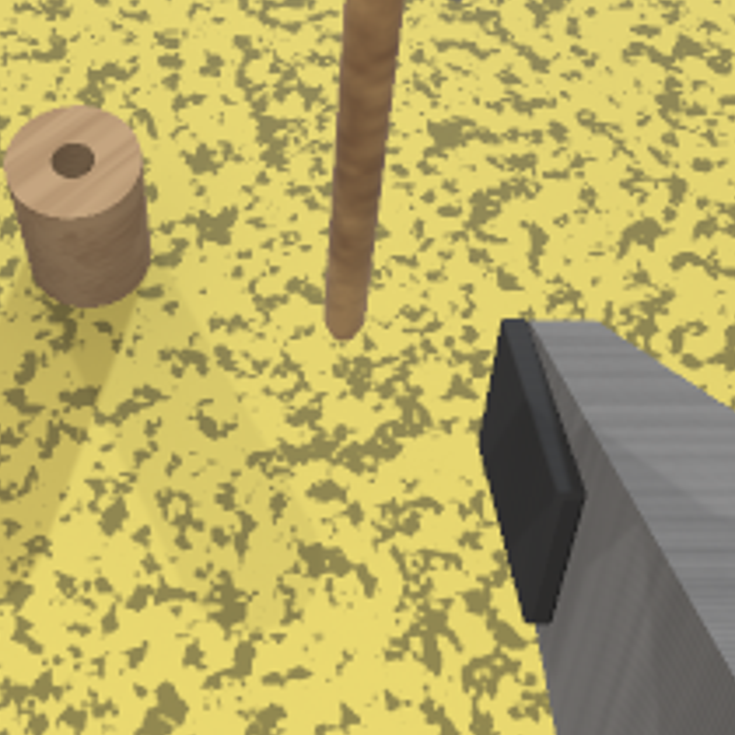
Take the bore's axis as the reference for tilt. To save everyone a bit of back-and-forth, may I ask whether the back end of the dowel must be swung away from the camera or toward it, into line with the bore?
Toward
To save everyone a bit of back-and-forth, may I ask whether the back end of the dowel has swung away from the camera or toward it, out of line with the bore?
Away
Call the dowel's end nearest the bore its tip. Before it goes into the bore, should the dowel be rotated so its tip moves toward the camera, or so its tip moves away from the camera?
It should be rotated so its tip moves away from the camera.
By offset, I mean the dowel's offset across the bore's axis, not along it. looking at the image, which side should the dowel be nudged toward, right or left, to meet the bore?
left
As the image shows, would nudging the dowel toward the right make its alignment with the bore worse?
Yes
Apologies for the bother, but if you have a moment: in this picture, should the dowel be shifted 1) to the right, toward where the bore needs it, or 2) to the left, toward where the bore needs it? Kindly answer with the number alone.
2
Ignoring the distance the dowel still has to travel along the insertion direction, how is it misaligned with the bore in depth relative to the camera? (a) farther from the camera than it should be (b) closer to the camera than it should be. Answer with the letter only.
b
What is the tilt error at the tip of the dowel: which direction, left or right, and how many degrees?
Right, 2°
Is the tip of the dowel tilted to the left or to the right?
The tip is tilted to the right.
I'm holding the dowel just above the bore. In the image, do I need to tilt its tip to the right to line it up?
No
